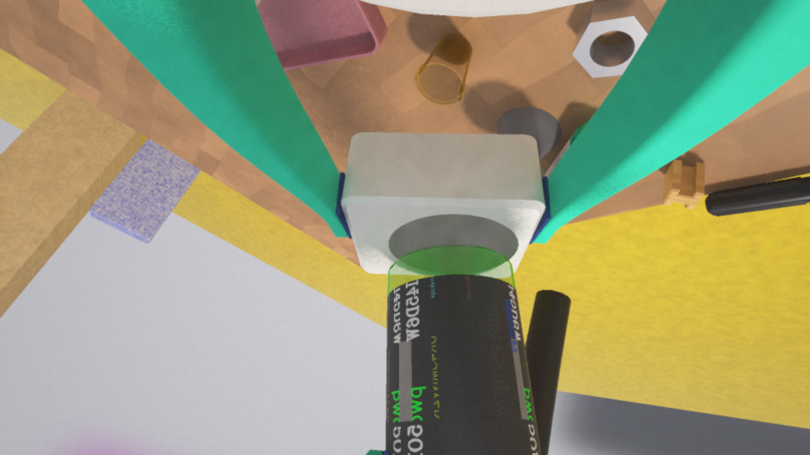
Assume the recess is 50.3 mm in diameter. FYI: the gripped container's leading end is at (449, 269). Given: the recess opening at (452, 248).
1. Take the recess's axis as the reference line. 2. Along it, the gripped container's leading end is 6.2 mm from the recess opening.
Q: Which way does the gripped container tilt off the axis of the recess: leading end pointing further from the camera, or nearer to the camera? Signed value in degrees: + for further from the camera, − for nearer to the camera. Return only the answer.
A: -1
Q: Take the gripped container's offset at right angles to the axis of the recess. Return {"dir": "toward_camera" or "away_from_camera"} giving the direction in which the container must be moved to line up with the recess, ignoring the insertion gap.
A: {"dir": "toward_camera"}
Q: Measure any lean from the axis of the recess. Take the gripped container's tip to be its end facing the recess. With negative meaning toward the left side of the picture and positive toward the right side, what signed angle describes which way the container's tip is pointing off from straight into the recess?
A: -4°
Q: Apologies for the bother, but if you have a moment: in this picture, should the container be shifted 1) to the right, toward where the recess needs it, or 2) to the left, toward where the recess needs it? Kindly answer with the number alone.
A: 1
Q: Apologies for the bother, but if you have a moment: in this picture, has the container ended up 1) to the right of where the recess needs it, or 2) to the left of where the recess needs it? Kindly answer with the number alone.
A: 2
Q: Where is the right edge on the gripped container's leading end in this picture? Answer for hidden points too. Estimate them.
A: (506, 267)
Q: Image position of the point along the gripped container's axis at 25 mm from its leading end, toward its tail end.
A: (453, 332)
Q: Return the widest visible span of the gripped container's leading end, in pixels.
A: 114
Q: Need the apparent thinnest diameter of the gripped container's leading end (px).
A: 45
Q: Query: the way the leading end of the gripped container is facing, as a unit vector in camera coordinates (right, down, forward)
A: [-0.01, -0.87, 0.49]
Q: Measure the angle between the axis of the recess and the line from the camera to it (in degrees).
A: 63
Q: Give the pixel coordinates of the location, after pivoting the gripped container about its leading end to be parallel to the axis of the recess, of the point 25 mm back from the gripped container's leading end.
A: (448, 331)
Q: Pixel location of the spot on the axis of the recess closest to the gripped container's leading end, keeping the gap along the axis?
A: (452, 262)
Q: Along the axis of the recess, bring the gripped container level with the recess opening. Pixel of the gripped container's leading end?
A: (449, 255)
